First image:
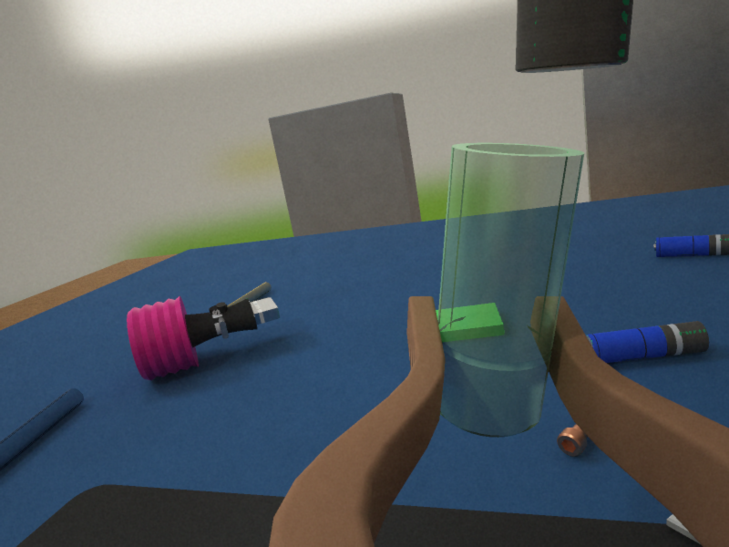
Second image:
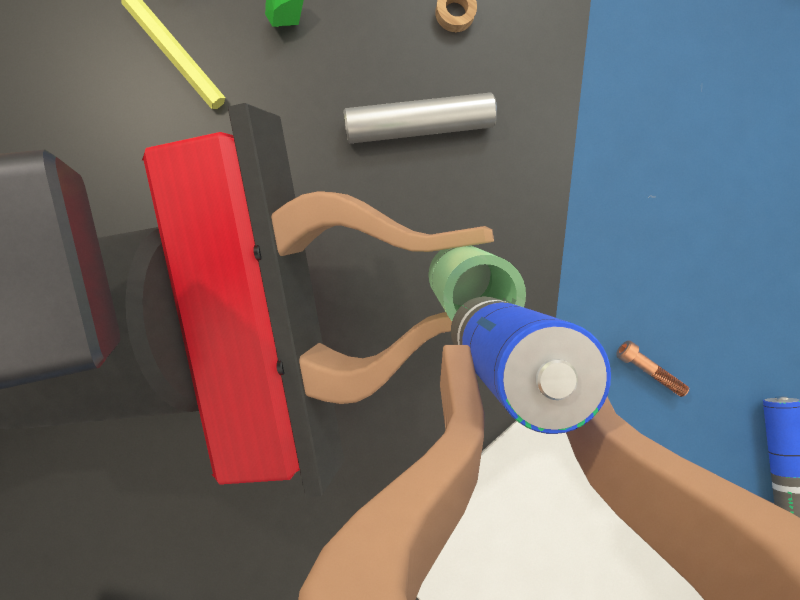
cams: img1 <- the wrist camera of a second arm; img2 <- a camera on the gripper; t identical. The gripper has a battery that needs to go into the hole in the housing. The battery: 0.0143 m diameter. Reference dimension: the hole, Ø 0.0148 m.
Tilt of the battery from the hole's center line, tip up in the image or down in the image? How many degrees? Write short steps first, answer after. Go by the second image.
Tip at [483, 330]
50 mm back along its center line: [555, 378]
If it were straight, that would be at [554, 414]
The difference has a component of 35.6 px up in the image
At about 7.73 px/mm, that's 35.6 / 7.73 = 4.6 mm
Its tail end leans asin(4.6 / 50) = 5° that way, so its tip points down in the image
So: down, 5°
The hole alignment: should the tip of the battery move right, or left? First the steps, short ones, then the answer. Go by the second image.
Tip at [483, 330], hole at [484, 296]
Gap along the axis ≈ 11.1 mm
Pushed straight in, it lands at [475, 319]
Its miss has a component of 8.6 px left
Scale that way ≈ 4.3 px/mm
Offset = 8.6 / 4.3 = 2.0 mm
So: right
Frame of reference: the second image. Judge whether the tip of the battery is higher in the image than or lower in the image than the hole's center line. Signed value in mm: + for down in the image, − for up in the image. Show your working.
Tip at [483, 330], hole at [484, 296]
Gap along the axis ≈ 11.1 mm
Pushed straight in, it lands at [475, 319]
Its miss has a component of 23.7 px down in the image
Scale that way ≈ 4.26 px/mm
Offset = 23.7 / 4.26 = 5.6 mm
So: 5.6
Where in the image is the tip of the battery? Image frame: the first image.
[569, 69]
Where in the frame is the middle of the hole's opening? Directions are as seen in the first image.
[516, 148]
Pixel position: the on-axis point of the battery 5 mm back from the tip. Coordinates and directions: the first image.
[571, 29]
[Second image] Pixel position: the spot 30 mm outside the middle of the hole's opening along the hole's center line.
[514, 321]
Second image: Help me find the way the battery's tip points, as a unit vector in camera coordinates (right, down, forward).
[-0.03, -0.07, 1.00]
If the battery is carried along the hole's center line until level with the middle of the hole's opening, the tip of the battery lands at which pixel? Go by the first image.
[557, 151]
